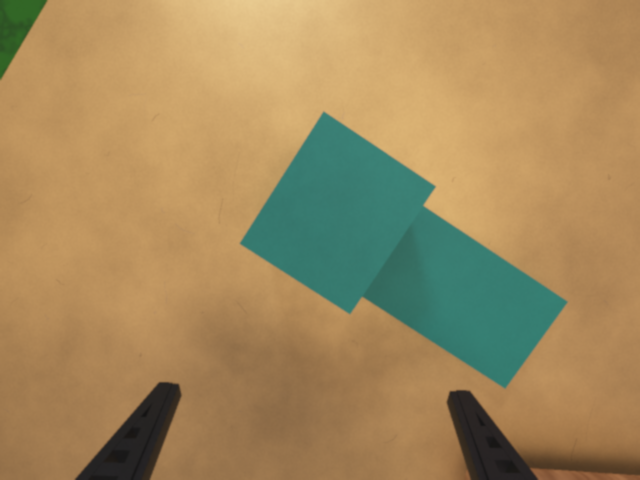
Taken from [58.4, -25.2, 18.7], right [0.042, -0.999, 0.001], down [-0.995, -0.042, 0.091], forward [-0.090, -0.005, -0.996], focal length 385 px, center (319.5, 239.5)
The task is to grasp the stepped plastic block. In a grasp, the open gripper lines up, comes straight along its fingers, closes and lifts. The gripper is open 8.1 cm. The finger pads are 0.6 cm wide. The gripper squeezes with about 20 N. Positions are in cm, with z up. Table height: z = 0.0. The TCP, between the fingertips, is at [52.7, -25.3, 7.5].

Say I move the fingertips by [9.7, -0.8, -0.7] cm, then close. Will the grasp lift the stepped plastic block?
No.

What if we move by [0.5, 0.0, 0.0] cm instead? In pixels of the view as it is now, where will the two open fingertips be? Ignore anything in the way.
[181, 371] and [448, 379]

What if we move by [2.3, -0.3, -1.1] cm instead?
[203, 306] and [451, 312]
